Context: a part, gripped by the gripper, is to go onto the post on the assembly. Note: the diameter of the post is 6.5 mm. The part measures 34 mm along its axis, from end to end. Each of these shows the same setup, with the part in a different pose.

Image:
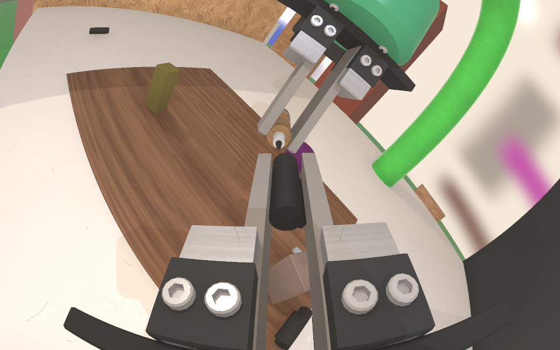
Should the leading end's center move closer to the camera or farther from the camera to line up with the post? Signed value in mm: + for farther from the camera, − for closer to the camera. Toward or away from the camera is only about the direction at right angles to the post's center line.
-2
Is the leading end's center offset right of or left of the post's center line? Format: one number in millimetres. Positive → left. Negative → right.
-3
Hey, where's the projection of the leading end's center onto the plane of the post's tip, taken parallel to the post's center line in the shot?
(284, 151)
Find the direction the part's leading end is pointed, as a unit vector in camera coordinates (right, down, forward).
[0.01, -0.56, 0.83]

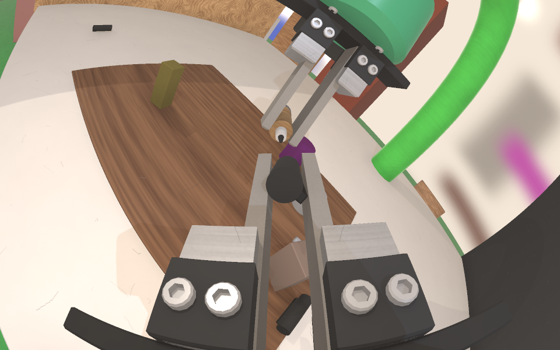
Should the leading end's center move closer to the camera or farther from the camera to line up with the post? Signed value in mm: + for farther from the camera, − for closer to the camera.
-3
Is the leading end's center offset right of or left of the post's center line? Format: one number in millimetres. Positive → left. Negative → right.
-3
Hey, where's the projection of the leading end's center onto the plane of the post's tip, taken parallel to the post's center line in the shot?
(286, 146)
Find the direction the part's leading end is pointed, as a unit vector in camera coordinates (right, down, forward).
[0.05, -0.20, 0.98]

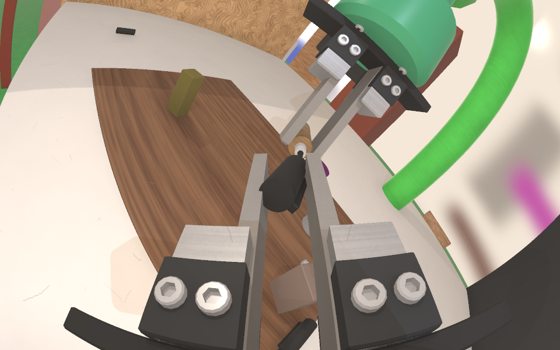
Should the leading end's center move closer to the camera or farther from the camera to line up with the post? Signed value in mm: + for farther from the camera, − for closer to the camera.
+1
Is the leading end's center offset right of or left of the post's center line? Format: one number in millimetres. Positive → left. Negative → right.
+2
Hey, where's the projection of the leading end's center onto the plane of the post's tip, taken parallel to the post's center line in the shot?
(295, 154)
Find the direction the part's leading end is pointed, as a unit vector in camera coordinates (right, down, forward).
[0.23, -0.31, 0.92]
